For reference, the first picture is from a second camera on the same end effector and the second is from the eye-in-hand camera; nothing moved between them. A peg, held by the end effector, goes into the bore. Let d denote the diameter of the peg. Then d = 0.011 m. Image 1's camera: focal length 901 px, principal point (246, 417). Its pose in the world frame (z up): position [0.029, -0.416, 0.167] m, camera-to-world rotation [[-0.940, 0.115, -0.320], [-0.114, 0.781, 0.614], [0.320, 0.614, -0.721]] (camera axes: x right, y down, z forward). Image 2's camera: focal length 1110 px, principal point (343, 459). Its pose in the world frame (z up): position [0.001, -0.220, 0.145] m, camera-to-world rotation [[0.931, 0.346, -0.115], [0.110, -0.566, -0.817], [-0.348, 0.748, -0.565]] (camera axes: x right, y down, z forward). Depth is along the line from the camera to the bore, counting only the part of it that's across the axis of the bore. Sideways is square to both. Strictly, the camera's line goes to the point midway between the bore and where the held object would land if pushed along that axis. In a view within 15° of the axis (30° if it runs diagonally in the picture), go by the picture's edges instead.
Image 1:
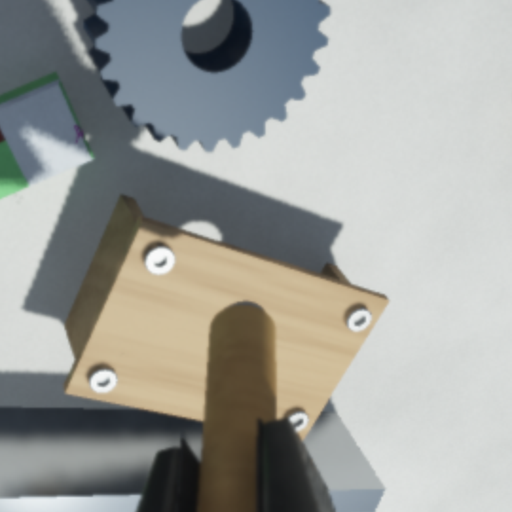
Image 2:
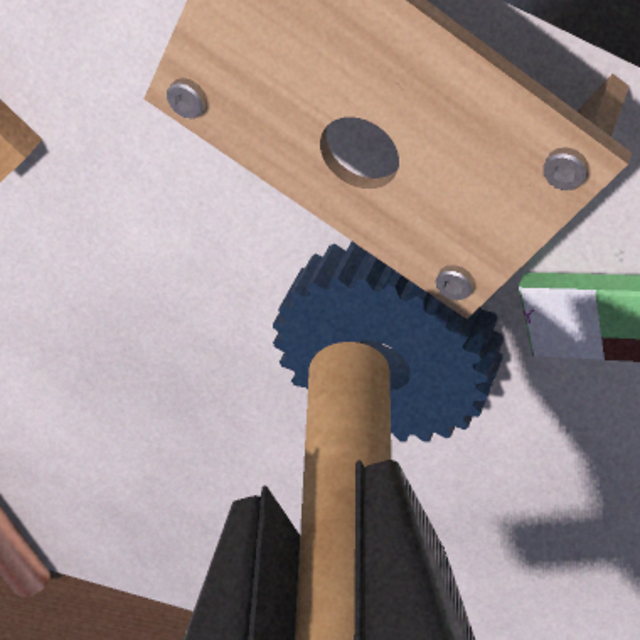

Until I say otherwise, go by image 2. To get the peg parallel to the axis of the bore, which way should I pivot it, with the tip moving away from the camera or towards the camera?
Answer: towards

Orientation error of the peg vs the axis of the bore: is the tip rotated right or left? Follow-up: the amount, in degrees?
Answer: 16 degrees left

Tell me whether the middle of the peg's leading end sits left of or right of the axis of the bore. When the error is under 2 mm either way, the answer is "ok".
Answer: right

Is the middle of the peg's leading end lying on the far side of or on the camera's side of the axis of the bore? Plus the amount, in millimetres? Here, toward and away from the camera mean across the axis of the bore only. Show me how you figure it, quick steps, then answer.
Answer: Image 2: tip at (349, 367), bore at (359, 153)
Image 1: tip at (242, 326), bore at (239, 326)
Let g be the gap along the axis, d the offset away from image 2's camera, and s the offset to the right in image 2
s ≈ 12.5 mm
In image 2 it looks 24.8 mm out along the axis: 0.66 g + 0.75 d - 0.04 s = 24.8
In image 1 it looks 0.3 mm out along the axis: 0.62 g - 0.56 d - 0.55 s = 0.3
Solving: g = 23.4 mm, d = 13.1 mm
Answer: 13.1 mm to the far side

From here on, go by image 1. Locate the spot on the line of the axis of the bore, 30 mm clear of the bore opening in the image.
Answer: (294, 419)

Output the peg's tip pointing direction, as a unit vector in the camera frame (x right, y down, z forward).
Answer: [0.01, -0.73, 0.69]

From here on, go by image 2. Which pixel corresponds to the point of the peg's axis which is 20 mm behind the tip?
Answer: (347, 475)

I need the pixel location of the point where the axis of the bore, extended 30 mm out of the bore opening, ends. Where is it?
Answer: (275, 299)

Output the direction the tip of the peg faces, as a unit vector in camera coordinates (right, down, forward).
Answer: [0.01, -0.73, 0.69]

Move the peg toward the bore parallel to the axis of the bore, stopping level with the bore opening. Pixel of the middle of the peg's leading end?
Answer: (403, 257)

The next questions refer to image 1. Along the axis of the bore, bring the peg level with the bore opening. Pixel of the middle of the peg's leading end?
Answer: (202, 257)

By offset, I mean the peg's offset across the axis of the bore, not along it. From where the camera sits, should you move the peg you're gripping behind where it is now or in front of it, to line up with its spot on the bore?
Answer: Behind

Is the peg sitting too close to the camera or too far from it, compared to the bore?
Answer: Too close
